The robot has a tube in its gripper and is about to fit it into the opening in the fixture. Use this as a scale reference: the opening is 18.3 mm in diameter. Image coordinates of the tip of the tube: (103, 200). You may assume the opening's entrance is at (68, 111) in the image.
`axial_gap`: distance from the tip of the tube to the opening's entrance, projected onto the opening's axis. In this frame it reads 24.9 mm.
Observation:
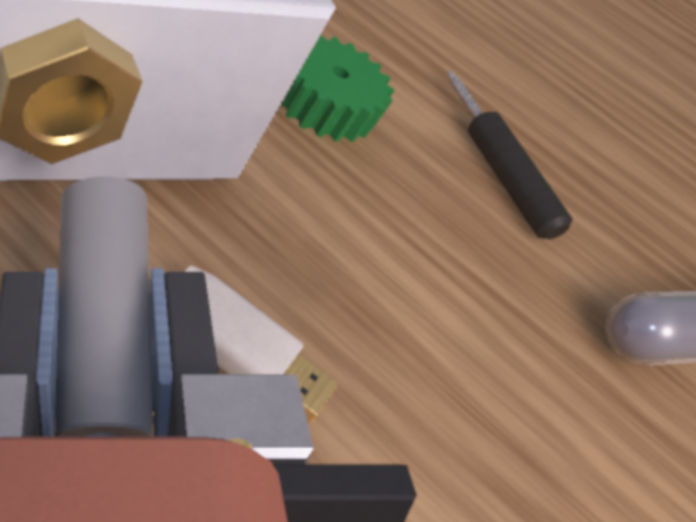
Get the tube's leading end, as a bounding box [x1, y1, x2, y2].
[60, 176, 146, 221]
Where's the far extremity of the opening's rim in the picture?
(77, 137)
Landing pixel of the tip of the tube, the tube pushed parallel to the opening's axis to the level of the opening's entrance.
(76, 114)
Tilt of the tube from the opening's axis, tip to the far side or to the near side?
Near side
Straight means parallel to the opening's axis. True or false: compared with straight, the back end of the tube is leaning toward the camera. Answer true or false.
false
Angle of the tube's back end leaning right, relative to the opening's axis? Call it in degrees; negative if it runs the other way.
-15.1
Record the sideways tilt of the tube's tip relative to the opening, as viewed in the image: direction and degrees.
Right, 15.1°
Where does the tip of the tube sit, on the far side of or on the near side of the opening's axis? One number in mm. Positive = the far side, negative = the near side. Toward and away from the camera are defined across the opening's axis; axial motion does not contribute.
2
